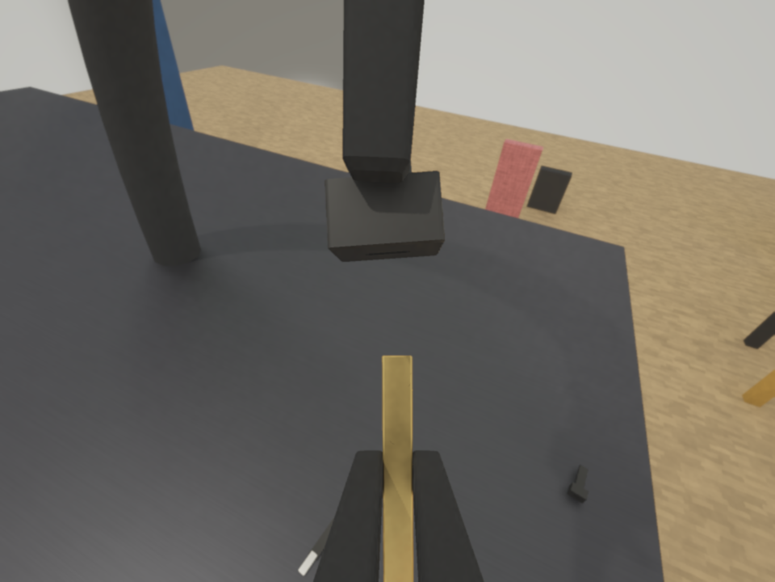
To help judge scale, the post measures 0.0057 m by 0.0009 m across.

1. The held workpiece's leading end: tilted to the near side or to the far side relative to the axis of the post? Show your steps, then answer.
If it were straight, the held workpiece would be seen about 96° from end-on
It's seen about 101° from end-on
Its back end leans 101 - 96 = 5° to the far side, so its leading end points to the near side
So: Near side
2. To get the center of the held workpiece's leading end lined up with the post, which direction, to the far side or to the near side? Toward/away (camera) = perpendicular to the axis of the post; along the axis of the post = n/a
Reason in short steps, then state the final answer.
Leading end at (387,253), post at (397,355)
Gap along the axis ≈ 17.5 mm
Pushed straight on, it lands at (388,381)
Its miss has a component of 25.5 px to the near side
Scale that way ≈ 1.31 px/mm
Offset = 25.5 / 1.31 = 19.5 mm
So: Far side
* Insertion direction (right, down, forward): [0.01, 1.00, 0.01]
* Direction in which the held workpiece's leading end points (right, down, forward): [0.07, 0.99, -0.08]
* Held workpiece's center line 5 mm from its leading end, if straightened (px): (387,216)
